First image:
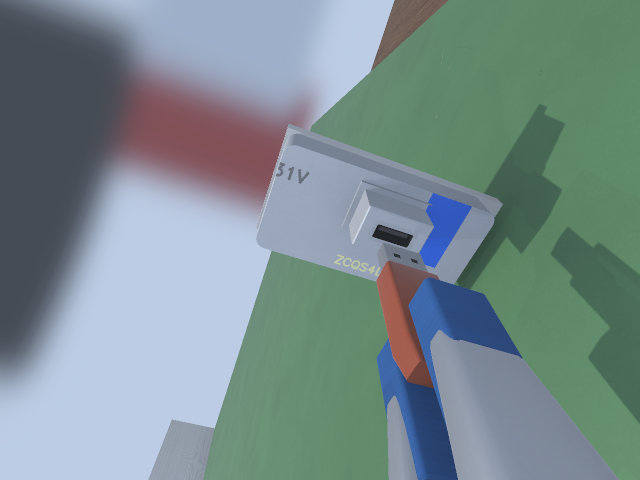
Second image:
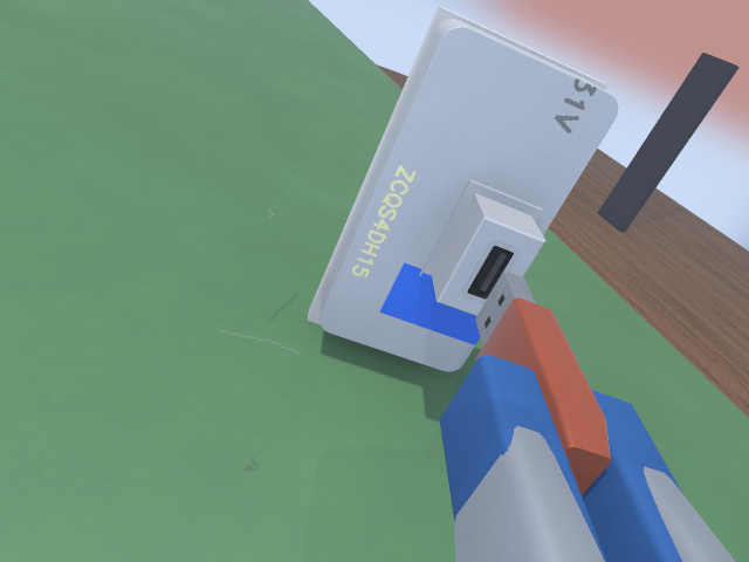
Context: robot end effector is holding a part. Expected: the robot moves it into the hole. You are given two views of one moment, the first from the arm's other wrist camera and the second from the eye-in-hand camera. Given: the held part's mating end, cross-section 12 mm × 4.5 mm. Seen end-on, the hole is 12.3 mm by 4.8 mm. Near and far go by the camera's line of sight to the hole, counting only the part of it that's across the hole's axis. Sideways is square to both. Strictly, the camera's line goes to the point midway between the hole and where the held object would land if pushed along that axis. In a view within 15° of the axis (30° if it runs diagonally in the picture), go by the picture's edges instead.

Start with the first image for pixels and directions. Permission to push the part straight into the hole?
Yes. It's lined up and straight, so push it straight in.
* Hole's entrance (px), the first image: [392, 236]
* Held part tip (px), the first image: [398, 253]
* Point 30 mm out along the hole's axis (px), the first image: [413, 296]
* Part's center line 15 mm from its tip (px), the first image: [409, 285]
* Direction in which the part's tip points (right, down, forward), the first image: [-0.01, -0.50, 0.87]
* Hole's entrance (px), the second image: [490, 273]
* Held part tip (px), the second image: [499, 298]
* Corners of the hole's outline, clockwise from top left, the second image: [494, 244], [514, 252], [486, 299], [466, 292]
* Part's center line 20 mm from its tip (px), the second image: [522, 363]
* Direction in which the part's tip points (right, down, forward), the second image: [-0.01, -0.50, 0.87]
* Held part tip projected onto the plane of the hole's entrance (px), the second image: [489, 272]
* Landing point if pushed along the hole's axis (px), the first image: [392, 236]
